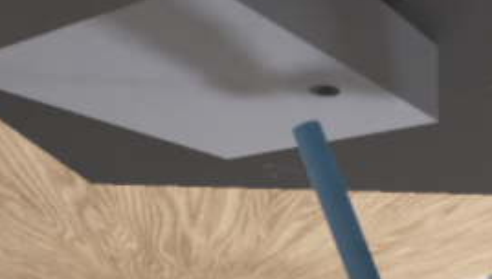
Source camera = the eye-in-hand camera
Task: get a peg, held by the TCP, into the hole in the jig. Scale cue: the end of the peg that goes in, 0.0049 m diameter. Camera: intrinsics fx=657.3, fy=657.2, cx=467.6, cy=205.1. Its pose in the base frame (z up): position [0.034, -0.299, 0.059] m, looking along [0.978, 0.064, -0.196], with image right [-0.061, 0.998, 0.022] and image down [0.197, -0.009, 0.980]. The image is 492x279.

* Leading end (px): (306, 127)
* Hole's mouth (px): (324, 90)
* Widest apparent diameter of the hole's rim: 32 px
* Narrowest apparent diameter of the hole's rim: 11 px
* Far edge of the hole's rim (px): (324, 96)
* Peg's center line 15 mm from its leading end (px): (337, 207)
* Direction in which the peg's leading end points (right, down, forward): [-0.38, -0.91, 0.14]
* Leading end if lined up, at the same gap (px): (323, 129)
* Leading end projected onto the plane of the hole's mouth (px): (307, 87)
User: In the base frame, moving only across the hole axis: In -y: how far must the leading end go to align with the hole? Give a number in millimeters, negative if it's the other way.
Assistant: -3
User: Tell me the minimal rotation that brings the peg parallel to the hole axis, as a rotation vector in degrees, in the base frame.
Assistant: [21, -1, 0]
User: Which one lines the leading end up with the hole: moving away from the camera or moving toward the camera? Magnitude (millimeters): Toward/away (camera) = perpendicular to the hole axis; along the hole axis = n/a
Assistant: 1 mm away
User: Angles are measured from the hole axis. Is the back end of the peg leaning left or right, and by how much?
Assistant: Right, 21.1°
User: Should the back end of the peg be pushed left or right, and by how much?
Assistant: Left, 21.1°
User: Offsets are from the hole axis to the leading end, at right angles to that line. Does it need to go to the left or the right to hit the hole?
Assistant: right
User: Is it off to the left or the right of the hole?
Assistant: left
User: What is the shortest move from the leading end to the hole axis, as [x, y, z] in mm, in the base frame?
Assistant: [1.5, 2.7, 0.0]
